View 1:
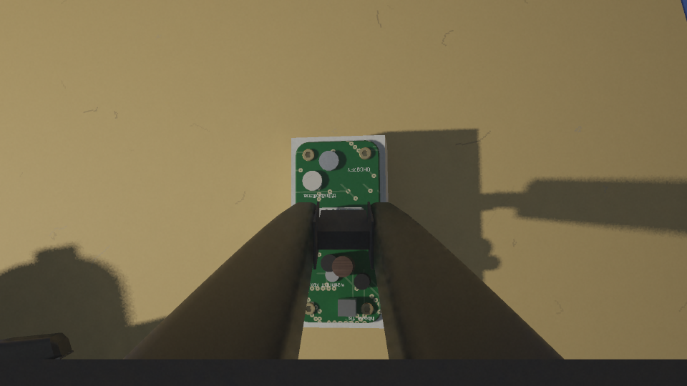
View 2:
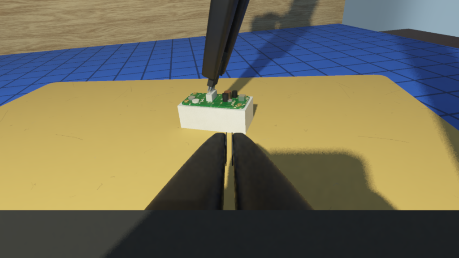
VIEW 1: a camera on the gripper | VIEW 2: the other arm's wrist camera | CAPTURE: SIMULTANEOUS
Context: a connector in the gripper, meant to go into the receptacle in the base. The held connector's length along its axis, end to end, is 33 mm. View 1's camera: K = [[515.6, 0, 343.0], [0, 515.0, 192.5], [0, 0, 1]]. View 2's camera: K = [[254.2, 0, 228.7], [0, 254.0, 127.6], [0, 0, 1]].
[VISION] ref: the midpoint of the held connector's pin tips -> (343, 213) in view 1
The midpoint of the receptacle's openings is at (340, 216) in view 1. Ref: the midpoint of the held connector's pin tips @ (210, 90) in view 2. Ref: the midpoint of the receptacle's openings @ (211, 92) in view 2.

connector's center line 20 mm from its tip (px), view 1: (343, 228)
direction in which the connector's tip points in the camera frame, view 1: [0.00, -0.21, 0.98]
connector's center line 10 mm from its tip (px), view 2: (212, 81)
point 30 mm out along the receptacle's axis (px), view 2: (208, 65)
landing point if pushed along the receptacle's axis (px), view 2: (210, 91)
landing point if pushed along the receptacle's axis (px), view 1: (343, 213)
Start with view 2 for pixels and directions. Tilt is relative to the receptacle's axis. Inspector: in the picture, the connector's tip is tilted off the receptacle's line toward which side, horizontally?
Left
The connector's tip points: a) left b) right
a
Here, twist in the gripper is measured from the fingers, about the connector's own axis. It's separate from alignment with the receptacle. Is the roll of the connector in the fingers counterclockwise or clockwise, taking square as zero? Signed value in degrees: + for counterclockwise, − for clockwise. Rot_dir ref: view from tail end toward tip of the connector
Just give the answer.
0
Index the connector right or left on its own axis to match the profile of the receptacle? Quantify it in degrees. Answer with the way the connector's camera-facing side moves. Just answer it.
2° right
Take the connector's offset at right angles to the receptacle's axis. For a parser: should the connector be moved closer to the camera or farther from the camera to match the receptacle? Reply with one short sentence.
It should be moved closer to the camera.
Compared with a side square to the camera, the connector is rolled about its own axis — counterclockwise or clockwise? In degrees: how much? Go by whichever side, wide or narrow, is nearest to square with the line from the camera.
Hard to tell from this view: somewhere between 40° clockwise and 2° clockwise. I'd look again from closer, or from another side.
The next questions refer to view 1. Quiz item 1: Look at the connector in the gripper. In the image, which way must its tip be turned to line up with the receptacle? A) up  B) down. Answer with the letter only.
B
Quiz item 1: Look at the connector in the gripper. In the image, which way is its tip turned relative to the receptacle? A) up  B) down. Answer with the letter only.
A
